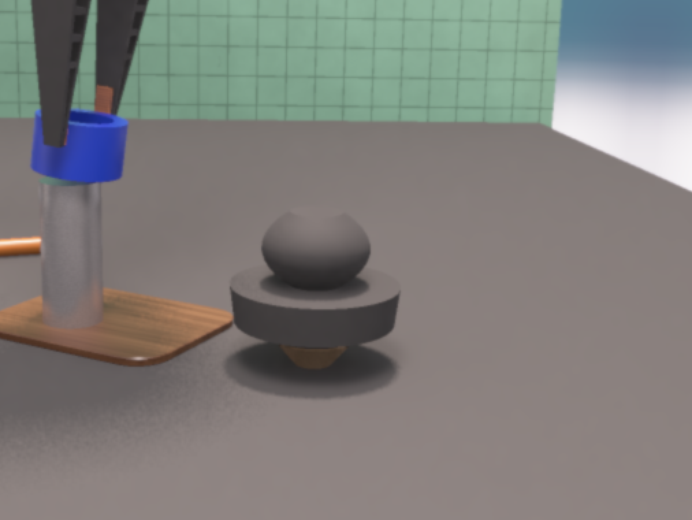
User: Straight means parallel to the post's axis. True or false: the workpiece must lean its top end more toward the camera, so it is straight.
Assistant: False
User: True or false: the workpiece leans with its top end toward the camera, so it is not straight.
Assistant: True
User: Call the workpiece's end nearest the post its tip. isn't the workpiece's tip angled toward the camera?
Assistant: no
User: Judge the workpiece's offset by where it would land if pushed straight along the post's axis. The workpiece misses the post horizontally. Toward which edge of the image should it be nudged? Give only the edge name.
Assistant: left
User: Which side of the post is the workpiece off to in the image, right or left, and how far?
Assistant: Right, 2 mm
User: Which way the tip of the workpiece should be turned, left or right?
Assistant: It should be turned to the right.
